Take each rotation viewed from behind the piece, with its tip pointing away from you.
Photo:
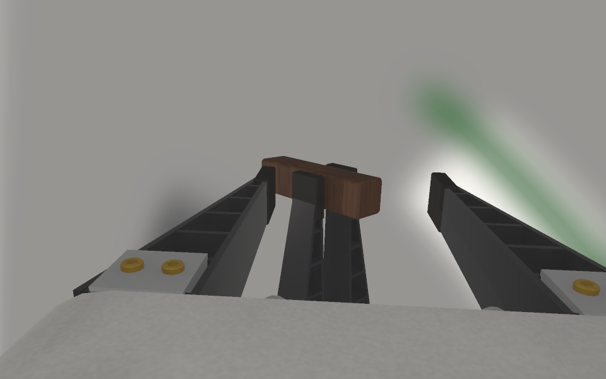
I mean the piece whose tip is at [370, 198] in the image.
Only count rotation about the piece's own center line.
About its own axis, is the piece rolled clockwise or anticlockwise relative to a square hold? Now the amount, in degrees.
2° anticlockwise
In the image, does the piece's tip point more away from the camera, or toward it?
Toward
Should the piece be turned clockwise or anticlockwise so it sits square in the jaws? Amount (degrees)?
2° clockwise
